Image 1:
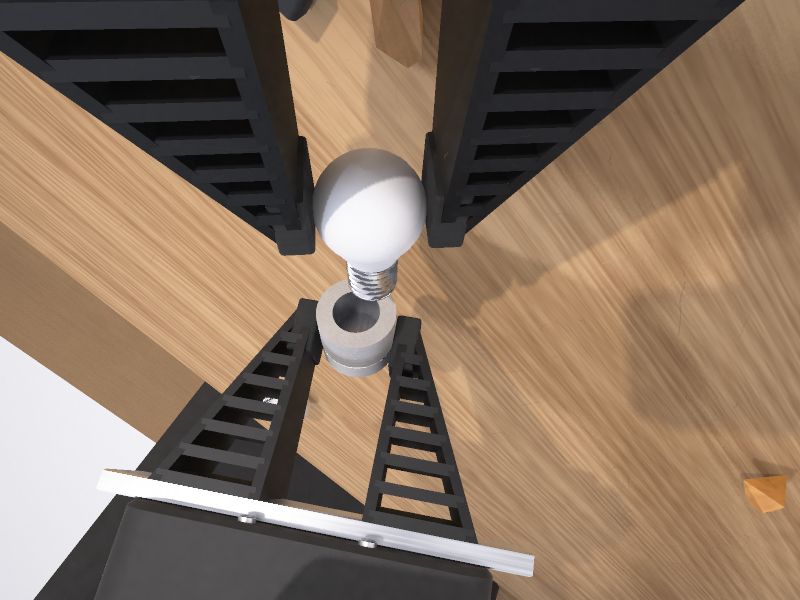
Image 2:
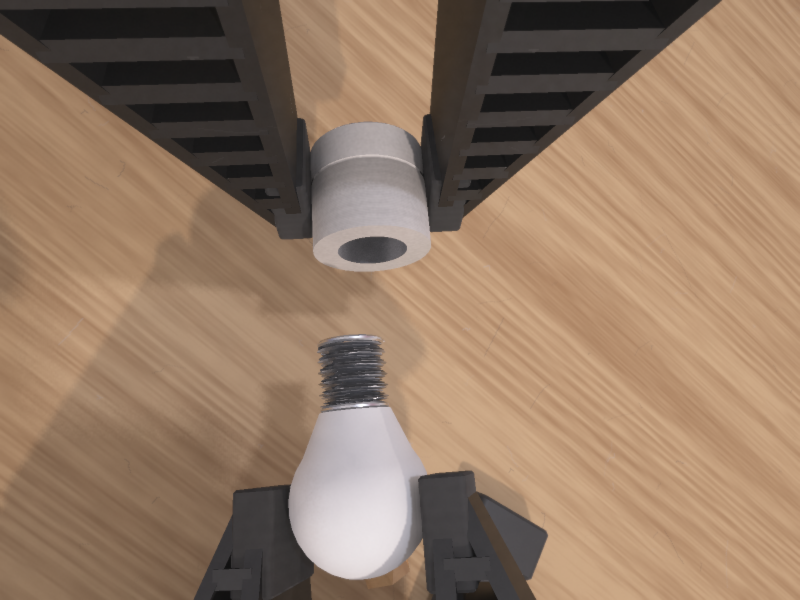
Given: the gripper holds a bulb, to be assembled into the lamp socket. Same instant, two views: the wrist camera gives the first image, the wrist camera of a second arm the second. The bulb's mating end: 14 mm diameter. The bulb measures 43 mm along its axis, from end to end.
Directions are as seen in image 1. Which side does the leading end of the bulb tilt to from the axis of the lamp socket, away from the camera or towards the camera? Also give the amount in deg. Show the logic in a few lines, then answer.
If it were straight, the bulb would be seen about 33° from end-on
It's seen about 35° from end-on
Its tail end leans 35 - 33 = 2° away from the camera, so its leading end points towards the camera
=> towards, 2°

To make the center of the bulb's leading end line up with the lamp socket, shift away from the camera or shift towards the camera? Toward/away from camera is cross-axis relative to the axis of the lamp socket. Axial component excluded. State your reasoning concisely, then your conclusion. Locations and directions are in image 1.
Image 1: leading end at [372, 281], lamp socket at [356, 311]
Image 2: leading end at [350, 340], lamp socket at [372, 250]
Let g be the gap along the axis, d the offset away from image 1's camera, and s the offset to the right in image 1
s ≈ 5.4 mm
In image 1 it looks 7.9 mm out along the axis: 0.49 g + 0.87 d - 0.03 s = 7.9
In image 2 it looks 17.9 mm out along the axis: 0.92 g + 0.37 d + 0.09 s = 17.9
Solving: g = 19.7 mm, d = -1.8 mm
=> away
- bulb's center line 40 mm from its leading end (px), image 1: [368, 176]
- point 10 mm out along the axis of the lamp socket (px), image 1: [354, 295]
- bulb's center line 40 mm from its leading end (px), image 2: [364, 555]
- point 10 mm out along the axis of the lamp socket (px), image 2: [375, 294]
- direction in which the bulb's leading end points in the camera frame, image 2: [-0.09, -0.96, 0.26]
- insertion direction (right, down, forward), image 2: [-0.08, -0.95, 0.30]
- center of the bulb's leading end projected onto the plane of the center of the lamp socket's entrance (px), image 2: [346, 251]
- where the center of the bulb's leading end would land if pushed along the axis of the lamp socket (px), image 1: [373, 315]

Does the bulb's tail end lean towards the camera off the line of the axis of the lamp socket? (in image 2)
no

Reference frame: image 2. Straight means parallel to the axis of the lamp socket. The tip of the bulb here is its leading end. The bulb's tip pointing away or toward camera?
toward
